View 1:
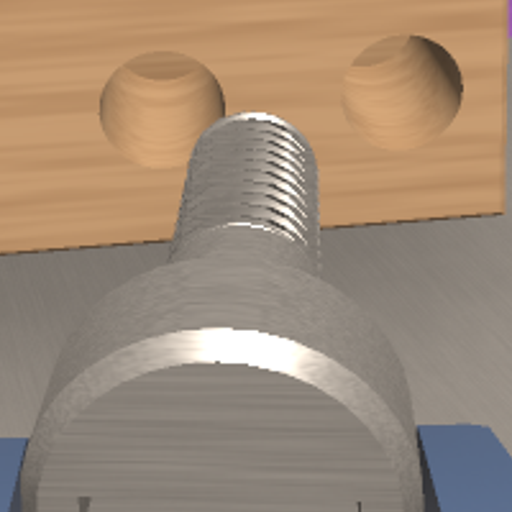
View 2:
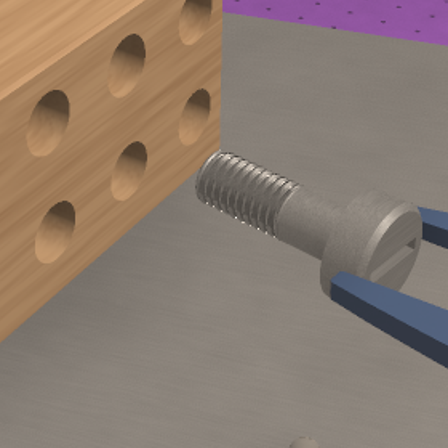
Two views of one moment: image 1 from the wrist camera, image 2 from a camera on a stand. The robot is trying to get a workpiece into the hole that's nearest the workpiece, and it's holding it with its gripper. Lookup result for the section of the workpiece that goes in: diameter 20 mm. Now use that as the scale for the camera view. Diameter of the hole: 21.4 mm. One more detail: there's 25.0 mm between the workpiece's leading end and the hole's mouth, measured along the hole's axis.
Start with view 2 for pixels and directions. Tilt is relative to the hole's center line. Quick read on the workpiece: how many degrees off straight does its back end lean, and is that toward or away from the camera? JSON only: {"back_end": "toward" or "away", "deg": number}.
{"back_end": "toward", "deg": 5}
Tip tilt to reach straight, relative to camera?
5° toward the camera.
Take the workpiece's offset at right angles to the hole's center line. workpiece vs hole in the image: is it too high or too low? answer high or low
high
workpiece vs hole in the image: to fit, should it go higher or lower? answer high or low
low
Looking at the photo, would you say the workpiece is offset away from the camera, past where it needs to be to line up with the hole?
Yes
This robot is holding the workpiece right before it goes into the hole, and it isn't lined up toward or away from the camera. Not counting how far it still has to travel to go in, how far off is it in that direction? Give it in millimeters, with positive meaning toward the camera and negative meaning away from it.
-11 mm
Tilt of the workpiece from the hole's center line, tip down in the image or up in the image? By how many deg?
Up, 4 degrees
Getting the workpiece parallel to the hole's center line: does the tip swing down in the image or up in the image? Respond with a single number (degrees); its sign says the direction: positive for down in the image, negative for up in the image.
+4
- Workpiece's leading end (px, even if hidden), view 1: (253, 169)
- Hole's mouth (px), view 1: (162, 110)
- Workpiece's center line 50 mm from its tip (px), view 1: (234, 371)
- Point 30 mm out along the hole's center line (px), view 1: (162, 190)
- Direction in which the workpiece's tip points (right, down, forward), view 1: [0.02, -0.27, 0.96]
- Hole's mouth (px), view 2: (129, 171)
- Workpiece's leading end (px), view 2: (212, 175)
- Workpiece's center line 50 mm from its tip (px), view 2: (333, 232)
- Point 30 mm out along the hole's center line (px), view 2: (203, 199)
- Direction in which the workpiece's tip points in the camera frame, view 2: [-0.76, -0.37, 0.53]
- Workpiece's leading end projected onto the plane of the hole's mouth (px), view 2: (151, 152)
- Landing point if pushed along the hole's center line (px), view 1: (242, 104)
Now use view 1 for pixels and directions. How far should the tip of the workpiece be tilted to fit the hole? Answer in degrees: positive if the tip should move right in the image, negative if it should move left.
-7°
